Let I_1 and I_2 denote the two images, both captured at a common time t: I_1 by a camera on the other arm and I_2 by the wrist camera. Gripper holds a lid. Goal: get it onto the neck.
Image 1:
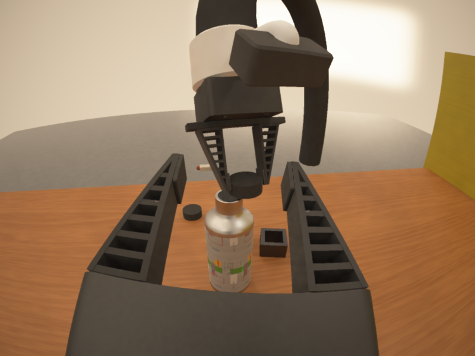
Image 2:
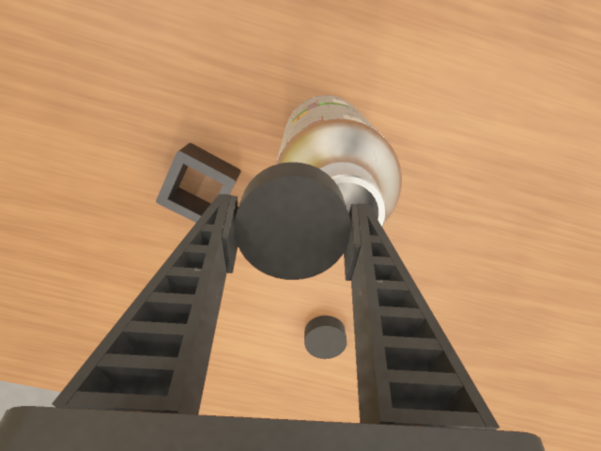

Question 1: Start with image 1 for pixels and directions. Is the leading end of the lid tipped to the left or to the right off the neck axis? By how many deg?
2.4° right

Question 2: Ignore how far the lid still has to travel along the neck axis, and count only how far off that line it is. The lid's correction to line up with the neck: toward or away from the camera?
Toward

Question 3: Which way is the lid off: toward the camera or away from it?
Away from the camera, 5 mm.

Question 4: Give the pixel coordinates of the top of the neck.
(229, 195)

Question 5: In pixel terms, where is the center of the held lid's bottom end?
(245, 190)

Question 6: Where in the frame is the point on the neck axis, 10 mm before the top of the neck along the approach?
(229, 184)

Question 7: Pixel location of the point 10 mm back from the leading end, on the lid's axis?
(245, 180)

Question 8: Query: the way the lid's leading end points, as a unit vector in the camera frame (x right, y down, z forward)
[0.02, 0.90, 0.43]

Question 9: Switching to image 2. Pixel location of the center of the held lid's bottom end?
(292, 212)

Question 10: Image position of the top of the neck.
(344, 215)

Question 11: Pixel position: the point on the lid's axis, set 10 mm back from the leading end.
(292, 228)

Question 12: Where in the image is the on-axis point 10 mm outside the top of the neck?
(348, 229)

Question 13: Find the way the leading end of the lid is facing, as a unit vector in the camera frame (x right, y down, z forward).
[-0.03, -0.46, 0.89]

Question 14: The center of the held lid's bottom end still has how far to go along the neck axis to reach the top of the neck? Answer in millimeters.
2 mm

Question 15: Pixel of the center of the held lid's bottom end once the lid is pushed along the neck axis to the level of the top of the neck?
(292, 210)

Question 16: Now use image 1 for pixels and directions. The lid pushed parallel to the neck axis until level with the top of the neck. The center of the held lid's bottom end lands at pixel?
(245, 192)
